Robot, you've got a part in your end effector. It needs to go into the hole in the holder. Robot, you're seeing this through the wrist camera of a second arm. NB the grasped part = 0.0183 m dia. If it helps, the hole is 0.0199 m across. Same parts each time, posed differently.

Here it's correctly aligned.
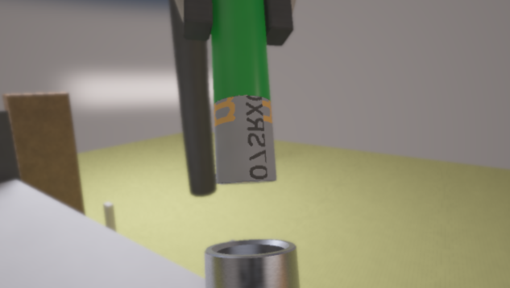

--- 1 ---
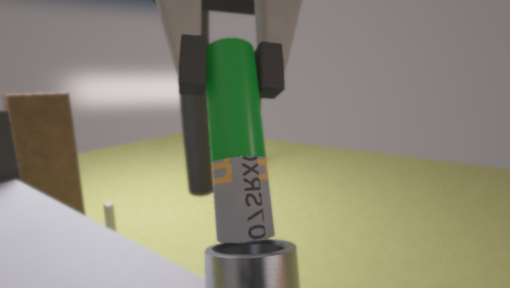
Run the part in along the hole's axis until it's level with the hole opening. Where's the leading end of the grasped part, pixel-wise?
(246, 242)
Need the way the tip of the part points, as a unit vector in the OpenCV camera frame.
[0.09, 0.97, -0.22]
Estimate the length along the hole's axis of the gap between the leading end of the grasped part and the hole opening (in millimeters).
1 mm

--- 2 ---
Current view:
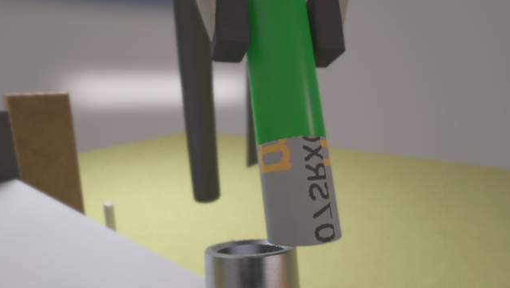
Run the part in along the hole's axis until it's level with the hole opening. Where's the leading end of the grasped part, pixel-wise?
(305, 252)
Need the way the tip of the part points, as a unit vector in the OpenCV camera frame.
[0.10, 0.98, -0.17]
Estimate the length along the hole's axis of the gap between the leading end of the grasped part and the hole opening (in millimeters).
3 mm

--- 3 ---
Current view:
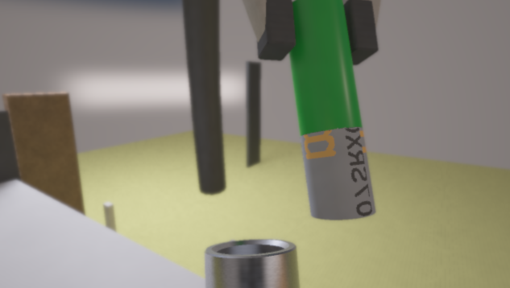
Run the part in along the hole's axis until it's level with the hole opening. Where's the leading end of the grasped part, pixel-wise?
(345, 240)
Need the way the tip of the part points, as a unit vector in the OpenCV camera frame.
[0.11, 0.99, -0.10]
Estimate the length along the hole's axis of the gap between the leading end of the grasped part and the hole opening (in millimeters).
8 mm

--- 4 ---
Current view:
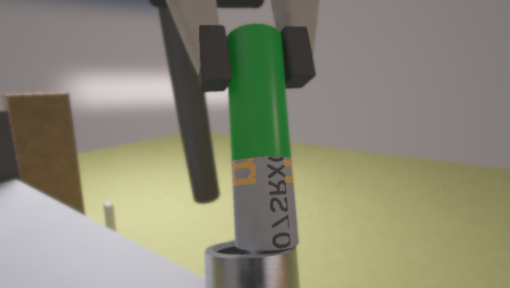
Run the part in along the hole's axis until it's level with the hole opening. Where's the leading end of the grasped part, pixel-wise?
(266, 245)
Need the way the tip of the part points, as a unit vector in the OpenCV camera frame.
[0.05, 0.98, -0.18]
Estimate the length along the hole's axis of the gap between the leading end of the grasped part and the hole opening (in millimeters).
0 mm
